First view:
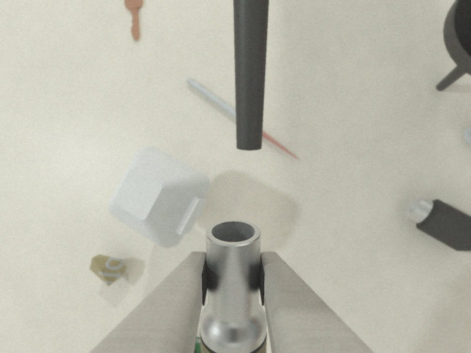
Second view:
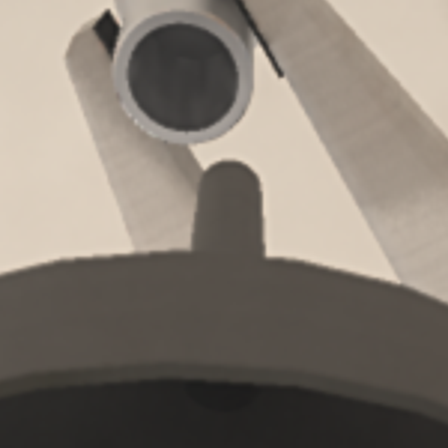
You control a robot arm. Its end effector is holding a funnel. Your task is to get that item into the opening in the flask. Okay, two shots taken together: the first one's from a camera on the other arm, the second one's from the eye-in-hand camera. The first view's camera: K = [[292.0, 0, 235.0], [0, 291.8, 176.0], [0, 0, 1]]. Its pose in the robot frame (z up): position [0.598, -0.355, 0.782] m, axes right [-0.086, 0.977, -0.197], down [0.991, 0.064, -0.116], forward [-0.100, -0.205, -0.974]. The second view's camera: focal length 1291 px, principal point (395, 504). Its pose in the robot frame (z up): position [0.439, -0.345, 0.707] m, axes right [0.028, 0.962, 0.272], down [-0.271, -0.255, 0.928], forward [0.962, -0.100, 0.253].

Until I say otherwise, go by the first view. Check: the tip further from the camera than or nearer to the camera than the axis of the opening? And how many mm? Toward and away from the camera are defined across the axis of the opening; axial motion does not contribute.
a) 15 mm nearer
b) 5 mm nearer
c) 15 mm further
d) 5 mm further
b
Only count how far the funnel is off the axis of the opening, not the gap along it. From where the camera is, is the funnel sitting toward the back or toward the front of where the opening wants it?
front
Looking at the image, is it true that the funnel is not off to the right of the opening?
No
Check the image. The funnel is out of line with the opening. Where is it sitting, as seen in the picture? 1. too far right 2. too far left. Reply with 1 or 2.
1
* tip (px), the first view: (249, 147)
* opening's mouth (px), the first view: (233, 231)
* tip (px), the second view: (230, 189)
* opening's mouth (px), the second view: (183, 78)
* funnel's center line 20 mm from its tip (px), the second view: (226, 278)
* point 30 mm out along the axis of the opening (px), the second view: (170, 181)
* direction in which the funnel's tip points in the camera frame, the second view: [-0.08, -0.62, 0.78]
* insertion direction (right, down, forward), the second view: [-0.08, -0.62, 0.78]
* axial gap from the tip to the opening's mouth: 28 mm
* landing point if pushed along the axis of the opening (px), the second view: (234, 94)
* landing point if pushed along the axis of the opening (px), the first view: (247, 238)
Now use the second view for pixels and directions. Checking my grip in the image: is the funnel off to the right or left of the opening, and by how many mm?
Right, 6 mm
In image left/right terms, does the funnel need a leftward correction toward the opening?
Yes
